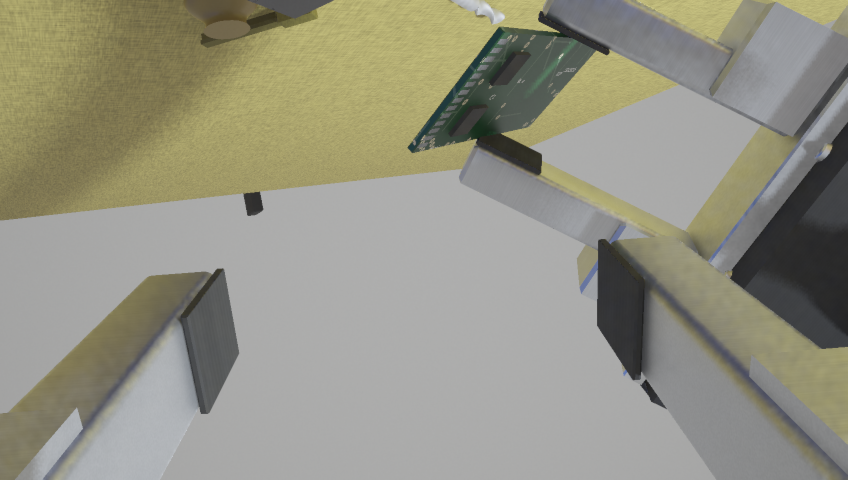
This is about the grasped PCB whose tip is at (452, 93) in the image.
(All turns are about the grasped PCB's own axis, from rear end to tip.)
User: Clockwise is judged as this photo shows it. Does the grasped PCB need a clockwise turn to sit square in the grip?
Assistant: No
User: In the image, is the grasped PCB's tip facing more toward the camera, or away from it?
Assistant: Toward
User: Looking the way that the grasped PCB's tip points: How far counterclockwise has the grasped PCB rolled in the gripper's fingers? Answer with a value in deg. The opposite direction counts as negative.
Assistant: 14
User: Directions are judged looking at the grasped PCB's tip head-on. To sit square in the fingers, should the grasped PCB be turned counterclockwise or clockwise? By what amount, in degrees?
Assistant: Counterclockwise, 14°
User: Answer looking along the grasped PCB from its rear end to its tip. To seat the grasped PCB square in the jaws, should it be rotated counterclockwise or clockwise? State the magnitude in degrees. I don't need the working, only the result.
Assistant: Clockwise, 14°
